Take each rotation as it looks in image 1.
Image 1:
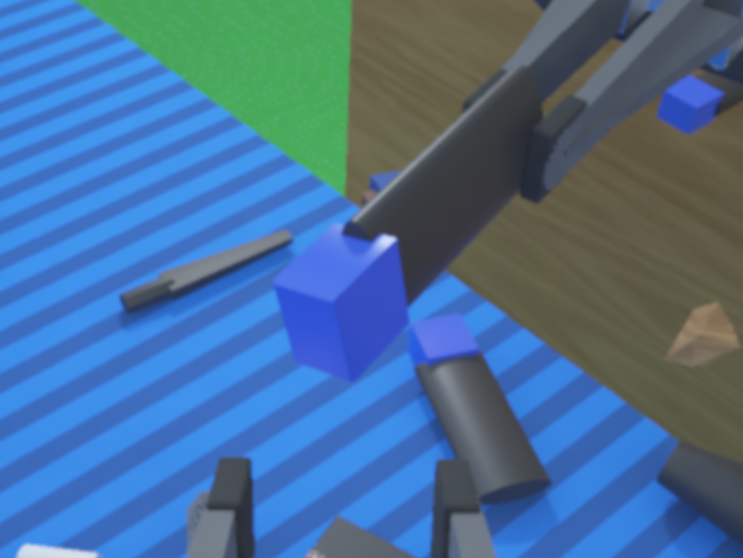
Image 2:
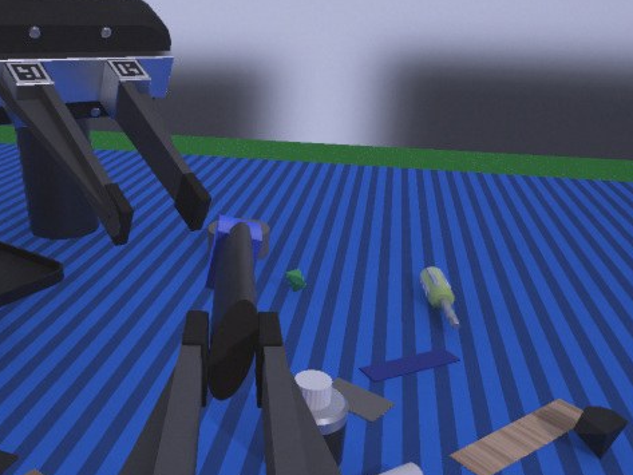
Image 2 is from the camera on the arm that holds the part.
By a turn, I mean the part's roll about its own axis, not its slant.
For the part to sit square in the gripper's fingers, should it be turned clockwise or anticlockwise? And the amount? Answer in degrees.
Clockwise, 13 deg
